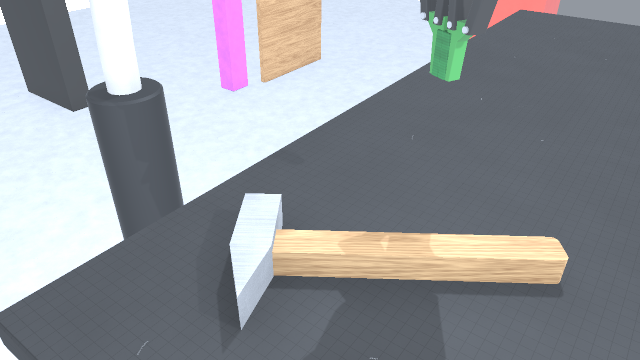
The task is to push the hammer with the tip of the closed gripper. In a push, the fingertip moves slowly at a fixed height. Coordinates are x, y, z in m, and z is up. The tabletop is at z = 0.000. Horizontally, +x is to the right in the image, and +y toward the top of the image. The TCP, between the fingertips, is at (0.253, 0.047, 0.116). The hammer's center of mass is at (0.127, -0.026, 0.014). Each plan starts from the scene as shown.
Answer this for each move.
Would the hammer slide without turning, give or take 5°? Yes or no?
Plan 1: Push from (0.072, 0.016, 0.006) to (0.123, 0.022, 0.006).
No
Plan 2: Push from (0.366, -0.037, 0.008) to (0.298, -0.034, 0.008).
Yes
